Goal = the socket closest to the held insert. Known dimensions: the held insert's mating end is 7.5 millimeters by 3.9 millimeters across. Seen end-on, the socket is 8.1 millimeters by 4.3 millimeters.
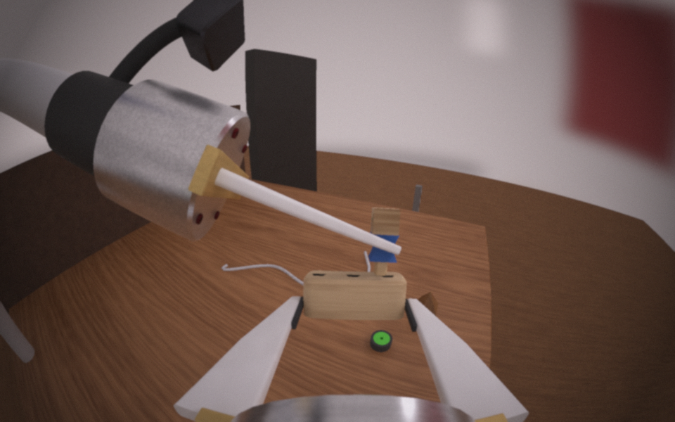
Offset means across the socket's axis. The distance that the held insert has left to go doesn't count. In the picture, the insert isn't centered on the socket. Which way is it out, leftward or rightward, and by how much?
Leftward, 3.9 mm
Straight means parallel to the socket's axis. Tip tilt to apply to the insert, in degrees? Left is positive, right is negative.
-2°
